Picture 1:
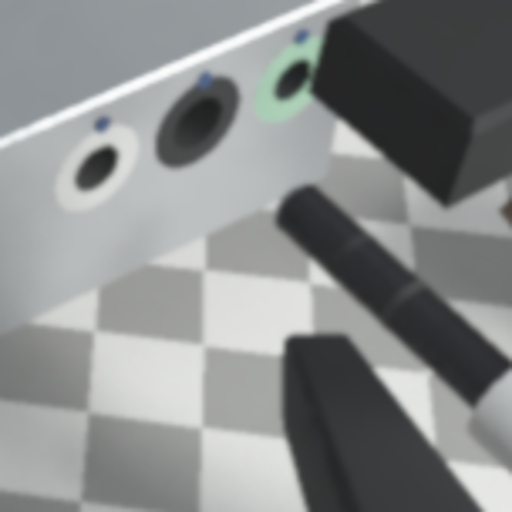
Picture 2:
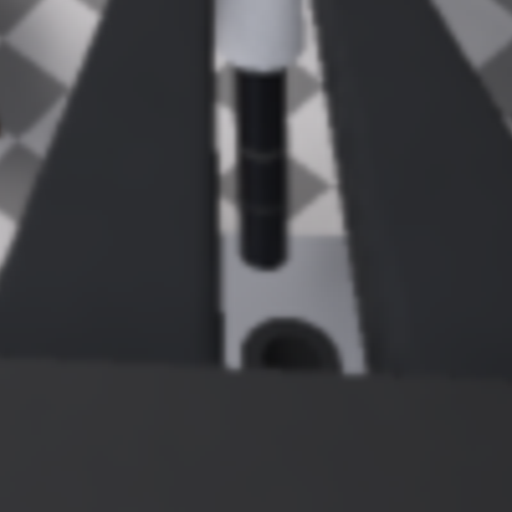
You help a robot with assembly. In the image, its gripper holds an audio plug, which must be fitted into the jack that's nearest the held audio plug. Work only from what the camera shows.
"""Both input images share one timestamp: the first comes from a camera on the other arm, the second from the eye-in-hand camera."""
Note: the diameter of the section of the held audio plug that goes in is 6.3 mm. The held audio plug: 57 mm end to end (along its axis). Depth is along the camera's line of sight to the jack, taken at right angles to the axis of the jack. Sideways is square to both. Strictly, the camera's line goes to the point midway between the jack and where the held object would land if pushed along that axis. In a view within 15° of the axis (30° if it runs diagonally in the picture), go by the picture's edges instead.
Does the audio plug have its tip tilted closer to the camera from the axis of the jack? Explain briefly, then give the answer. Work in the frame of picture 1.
Tip at [290, 201]
20 mm back along its center line: [429, 327]
If it were straight, that would be at [432, 315]
The difference has a component of 5.9 px farther from the camera
At about 4.28 px/mm, that's 5.9 / 4.28 = 1.4 mm
Its back end leans asin(1.4 / 20) = 4° that way, so its tip points closer to the camera
Answer: yes
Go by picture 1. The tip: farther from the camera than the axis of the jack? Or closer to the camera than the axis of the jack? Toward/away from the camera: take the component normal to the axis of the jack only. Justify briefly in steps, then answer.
Picture 1: tip at [290, 201], jack at [197, 122]
Picture 2: tip at [264, 258], jack at [290, 360]
Let g be the gap along the axis, d the offset away from picture 1's camera, and s the offset downward in picture 1
s ≈ 0.3 mm
In picture 1 it looks 12.8 mm out along the axis: 0.85 g + 0.53 d = 12.8
In picture 2 it looks -3.1 mm across the axis (right is positive): -0.71 d + 0.71 s = -3.1
Solving: g = 12.1 mm, d = 4.7 mm
Answer: farther
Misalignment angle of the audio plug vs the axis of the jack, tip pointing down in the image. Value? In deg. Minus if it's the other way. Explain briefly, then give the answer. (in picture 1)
Tip at [290, 201]
20 mm back along its center line: [429, 327]
If it were straight, that would be at [432, 315]
The difference has a component of 11.5 px down in the image
At about 9.92 px/mm, that's 11.5 / 9.92 = 1.2 mm
Its back end leans asin(1.2 / 20) = 3° that way, so its tip points up in the image
Answer: -3
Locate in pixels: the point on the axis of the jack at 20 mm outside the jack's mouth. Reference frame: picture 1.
[328, 227]
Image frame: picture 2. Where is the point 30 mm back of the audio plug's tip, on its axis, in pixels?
[259, 43]
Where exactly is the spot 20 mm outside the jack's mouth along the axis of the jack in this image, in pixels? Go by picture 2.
[289, 234]
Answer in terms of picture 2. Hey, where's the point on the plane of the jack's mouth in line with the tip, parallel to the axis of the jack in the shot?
[265, 332]
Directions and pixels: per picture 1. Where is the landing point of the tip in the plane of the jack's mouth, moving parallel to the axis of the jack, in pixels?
[213, 139]
